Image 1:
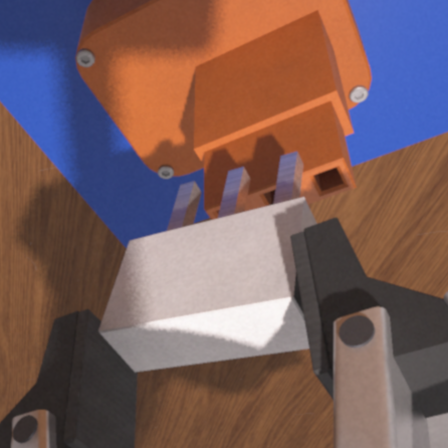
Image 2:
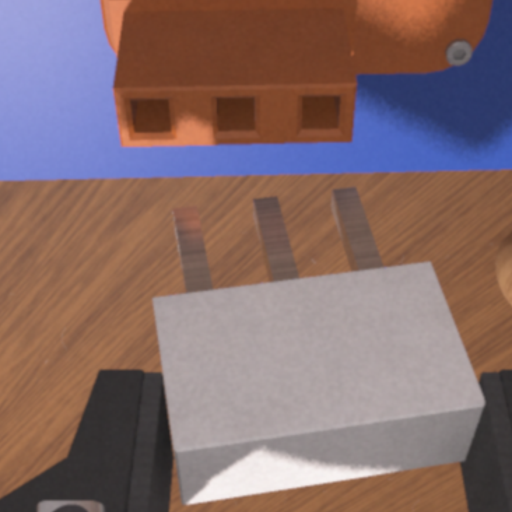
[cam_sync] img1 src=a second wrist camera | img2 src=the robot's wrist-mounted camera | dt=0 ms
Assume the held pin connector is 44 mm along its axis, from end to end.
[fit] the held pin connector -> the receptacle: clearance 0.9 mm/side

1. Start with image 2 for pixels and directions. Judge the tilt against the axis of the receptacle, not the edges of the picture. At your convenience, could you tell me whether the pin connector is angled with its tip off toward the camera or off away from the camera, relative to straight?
Toward
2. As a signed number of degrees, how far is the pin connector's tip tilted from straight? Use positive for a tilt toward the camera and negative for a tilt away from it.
+5°
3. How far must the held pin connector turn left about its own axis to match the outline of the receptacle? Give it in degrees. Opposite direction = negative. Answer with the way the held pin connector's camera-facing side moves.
0
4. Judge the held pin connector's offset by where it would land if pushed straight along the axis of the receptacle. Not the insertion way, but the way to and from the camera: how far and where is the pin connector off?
13 mm too far from the camera
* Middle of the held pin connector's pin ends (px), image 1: (239, 175)
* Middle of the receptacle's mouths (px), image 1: (278, 199)
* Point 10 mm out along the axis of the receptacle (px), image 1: (281, 230)
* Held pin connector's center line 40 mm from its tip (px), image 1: (209, 319)
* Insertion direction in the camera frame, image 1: [0.04, -0.75, 0.66]
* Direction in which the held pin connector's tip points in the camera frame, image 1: [0.20, -0.73, 0.65]
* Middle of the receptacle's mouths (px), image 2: (236, 117)
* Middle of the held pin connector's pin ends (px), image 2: (265, 206)
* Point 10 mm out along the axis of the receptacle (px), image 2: (237, 159)
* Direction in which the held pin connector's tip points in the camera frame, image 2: [-0.18, -0.79, 0.58]
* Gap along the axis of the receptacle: 3 mm
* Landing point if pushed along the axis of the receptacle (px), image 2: (264, 193)
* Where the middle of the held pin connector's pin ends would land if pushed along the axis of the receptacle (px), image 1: (239, 165)
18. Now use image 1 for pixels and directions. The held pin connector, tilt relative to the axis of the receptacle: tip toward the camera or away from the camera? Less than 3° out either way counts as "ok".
ok
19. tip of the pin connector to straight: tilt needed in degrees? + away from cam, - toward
-2°
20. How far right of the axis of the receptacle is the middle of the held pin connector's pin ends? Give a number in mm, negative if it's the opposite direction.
-8
